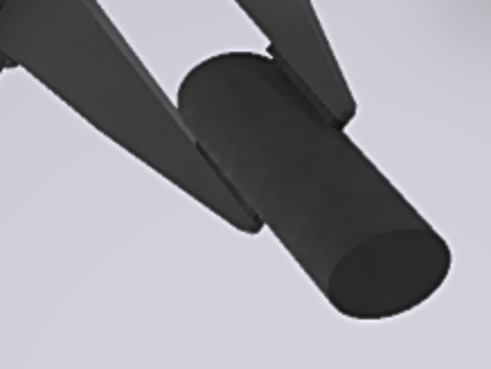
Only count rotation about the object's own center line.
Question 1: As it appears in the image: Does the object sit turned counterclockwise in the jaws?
Yes

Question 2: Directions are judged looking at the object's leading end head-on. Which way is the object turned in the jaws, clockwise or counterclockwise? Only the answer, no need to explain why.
Counterclockwise

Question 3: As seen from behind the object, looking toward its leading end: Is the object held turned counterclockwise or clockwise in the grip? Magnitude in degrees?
Clockwise, 8°

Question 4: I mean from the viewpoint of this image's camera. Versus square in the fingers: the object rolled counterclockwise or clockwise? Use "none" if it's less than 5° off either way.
Counterclockwise
